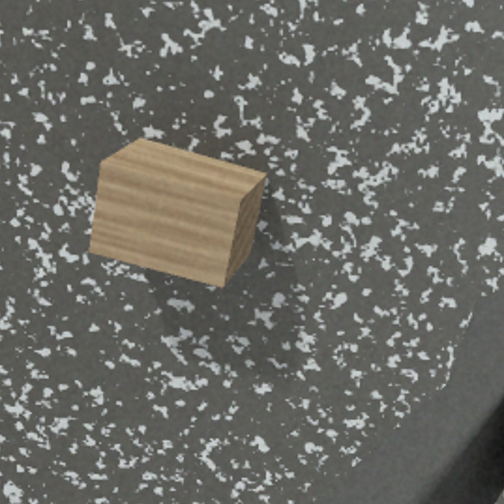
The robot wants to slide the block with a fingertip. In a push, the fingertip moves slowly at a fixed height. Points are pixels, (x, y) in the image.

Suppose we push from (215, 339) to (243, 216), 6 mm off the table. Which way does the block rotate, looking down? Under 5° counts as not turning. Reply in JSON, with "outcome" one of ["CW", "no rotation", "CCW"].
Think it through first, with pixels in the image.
In the image, it goes mostly up.
The center of mass is at (181, 211). Projected to the push's height, it's at (187, 206).
The push's line passes right of the center of mass.
Pushing up, right of the center of mass, turns it counterclockwise.
Answer: {"outcome": "CCW"}
